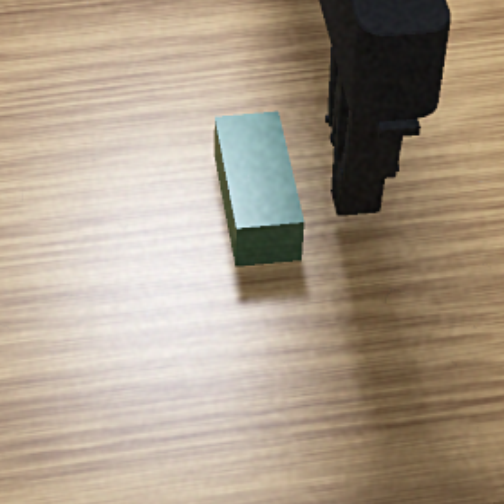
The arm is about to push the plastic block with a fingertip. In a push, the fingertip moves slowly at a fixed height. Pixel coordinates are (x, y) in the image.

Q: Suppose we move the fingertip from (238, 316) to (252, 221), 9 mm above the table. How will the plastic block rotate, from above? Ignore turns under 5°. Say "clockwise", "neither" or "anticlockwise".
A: neither
